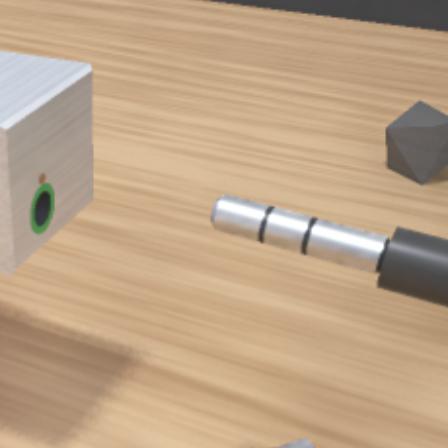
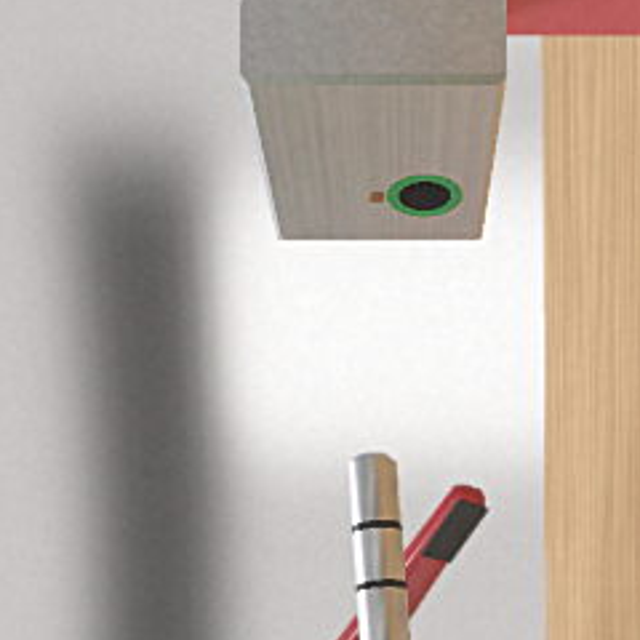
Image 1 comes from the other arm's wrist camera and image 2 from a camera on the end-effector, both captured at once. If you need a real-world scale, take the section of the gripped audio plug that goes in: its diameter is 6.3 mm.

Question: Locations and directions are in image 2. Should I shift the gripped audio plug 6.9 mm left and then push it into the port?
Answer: Not yet. That move goes the wrong way. Tilt the gripped audio plug's rear end 4 deg left, pivoting on its leading end. Shift the gripped audio plug 6.9 mm right. Then push it straight in.
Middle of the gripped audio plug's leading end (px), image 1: (215, 210)
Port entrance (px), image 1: (42, 208)
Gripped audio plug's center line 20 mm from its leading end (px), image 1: (327, 241)
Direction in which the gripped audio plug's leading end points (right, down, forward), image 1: [-0.88, -0.33, 0.35]
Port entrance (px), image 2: (424, 196)
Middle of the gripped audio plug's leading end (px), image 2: (371, 457)
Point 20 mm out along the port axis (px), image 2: (425, 342)
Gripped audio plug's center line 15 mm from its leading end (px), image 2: (380, 572)
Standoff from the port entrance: 35.1 mm
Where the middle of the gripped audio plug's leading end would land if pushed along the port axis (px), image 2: (372, 198)
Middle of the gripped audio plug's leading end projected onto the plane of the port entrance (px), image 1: (39, 176)
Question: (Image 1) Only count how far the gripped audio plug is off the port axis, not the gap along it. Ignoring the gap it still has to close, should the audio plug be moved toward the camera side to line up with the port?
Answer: No
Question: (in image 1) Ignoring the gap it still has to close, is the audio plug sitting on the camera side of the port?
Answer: Yes
